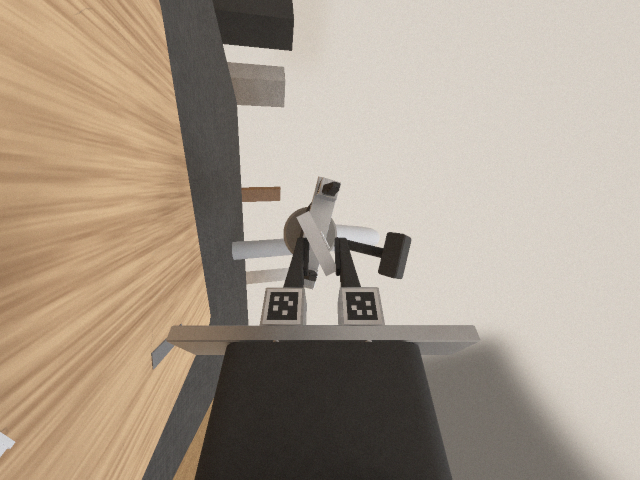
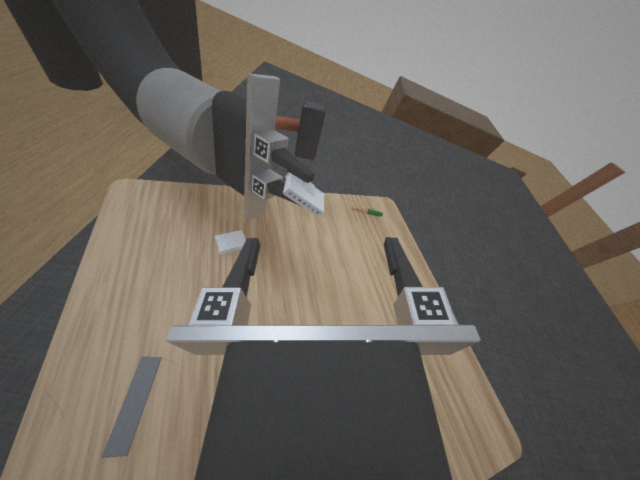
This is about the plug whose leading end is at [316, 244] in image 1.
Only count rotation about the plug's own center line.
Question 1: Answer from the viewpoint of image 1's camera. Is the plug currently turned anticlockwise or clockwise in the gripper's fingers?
anticlockwise
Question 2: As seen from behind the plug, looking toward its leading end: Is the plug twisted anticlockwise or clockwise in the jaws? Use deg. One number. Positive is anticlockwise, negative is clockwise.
26.4
